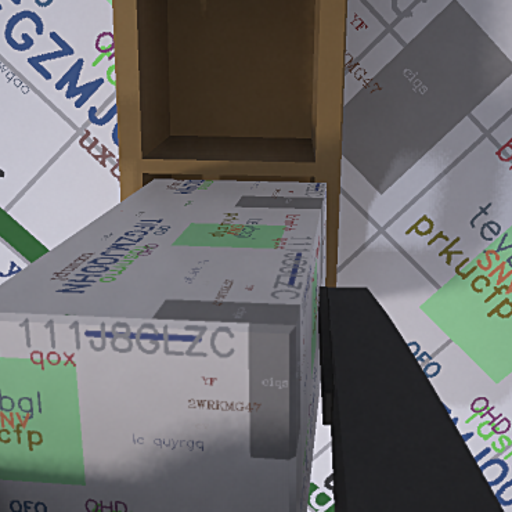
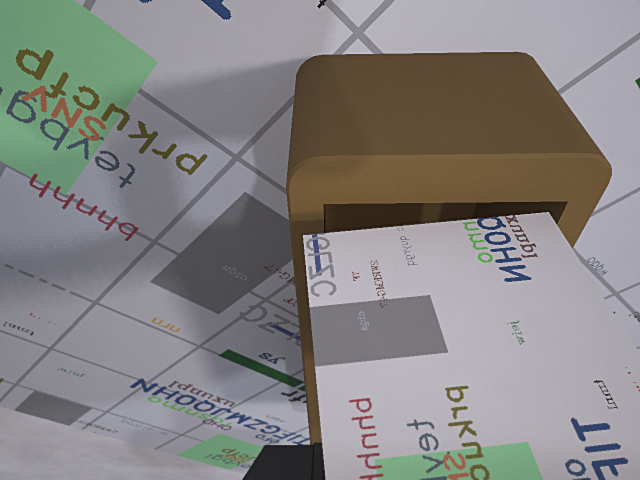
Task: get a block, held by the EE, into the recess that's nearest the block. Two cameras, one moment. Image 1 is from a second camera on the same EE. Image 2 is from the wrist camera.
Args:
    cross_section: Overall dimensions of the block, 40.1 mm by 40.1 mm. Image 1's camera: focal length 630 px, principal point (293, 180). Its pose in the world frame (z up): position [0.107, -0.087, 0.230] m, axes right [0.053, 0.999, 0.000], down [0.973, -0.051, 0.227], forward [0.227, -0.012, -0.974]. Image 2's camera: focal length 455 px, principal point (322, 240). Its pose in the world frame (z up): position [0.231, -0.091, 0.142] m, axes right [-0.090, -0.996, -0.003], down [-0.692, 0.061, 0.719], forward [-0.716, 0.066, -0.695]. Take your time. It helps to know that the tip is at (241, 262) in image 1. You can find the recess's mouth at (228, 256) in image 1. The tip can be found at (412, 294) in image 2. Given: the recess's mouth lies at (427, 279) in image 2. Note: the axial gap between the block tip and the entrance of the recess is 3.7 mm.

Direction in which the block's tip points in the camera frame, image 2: [-0.10, -0.72, 0.69]
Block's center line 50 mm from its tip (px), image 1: (186, 369)

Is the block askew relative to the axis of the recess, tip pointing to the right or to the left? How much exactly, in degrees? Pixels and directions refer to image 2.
Left, 5 deg

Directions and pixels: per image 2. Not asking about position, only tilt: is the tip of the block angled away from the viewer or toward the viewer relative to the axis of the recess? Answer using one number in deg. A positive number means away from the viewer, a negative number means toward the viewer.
-2
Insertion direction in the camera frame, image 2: [0.00, -0.72, 0.69]

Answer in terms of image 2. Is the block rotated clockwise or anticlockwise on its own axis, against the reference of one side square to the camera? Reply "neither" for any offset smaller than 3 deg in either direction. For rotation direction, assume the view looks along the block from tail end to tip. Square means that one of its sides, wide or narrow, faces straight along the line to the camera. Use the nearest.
Clockwise
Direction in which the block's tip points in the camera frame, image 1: [0.10, -0.22, 0.97]

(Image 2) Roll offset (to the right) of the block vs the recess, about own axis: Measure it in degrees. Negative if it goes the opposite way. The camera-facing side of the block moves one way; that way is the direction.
-1
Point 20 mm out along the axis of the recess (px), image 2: (445, 372)
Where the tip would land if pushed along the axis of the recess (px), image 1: (242, 257)
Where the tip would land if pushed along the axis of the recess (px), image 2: (410, 279)
